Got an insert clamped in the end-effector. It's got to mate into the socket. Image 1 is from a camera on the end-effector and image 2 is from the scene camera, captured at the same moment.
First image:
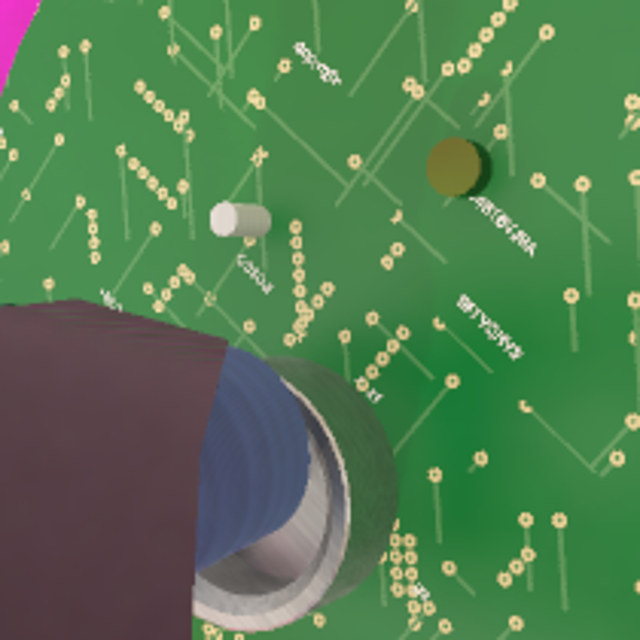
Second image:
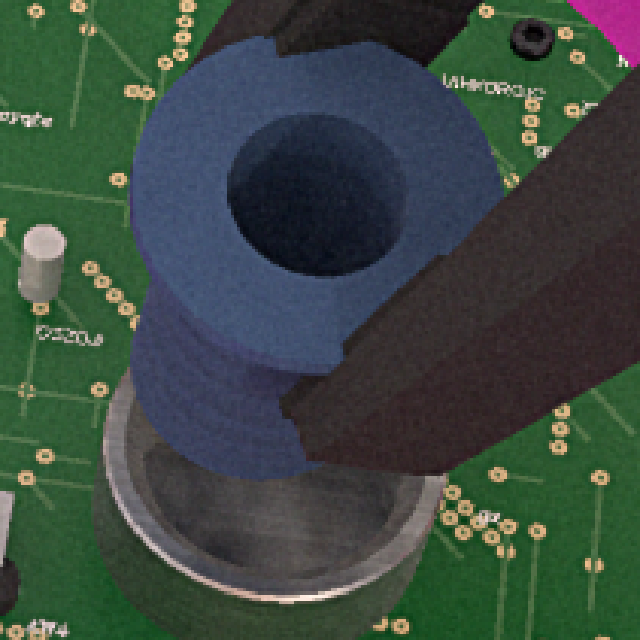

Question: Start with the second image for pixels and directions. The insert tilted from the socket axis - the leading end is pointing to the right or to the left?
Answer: left
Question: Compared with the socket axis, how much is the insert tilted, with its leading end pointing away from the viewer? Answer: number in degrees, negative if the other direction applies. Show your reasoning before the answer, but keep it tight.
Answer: Leading end at x=253, y=366
30 mm back along its center line: x=311, y=213
If it were straight, that would be at x=300, y=179
The difference has a component of 29.6 px toward the viewer
At about 9.1 px/mm, that's 29.6 / 9.1 = 3.3 mm
Its back end leans asin(3.3 / 30) = 6° that way, so its leading end points away from the viewer
Answer: 6
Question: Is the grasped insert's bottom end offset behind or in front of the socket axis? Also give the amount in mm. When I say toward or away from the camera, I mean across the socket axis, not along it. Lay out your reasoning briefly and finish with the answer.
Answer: The second image: leading end at x=253, y=366, socket at x=275, y=448
The first image: leading end at x=226, y=443, socket at x=230, y=497
Let g be the gap along the axis, d the offset away from the second image's camera, and s the offset to the right in the second image
s ≈ -4.2 mm
In the second image it looks 7.2 mm out along the axis: 0.55 g + 0.84 d + 0.01 s = 7.2
In the first image it looks -1.3 mm out along the axis: 0.61 g - 0.72 d - 0.34 s = -1.3
Solving: g = 3.2 mm, d = 6.5 mm
Answer: 6.5 mm behind
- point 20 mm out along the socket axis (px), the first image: x=122, y=528
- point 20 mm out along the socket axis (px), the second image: x=307, y=333
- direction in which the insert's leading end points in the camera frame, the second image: [-0.04, 0.29, 0.96]
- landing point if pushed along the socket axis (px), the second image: x=249, y=385
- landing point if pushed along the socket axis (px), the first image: x=242, y=439
